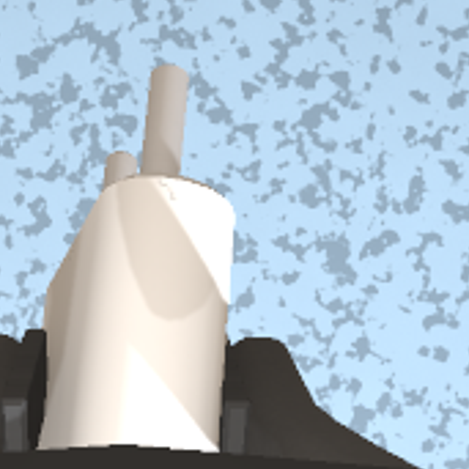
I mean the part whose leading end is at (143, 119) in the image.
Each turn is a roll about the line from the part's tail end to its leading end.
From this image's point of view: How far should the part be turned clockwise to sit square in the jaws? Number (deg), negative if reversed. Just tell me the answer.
-17
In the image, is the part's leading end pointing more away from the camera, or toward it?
away
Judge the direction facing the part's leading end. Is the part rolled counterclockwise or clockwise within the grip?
counterclockwise
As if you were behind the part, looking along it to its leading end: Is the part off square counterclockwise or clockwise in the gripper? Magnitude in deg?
clockwise, 17 degrees
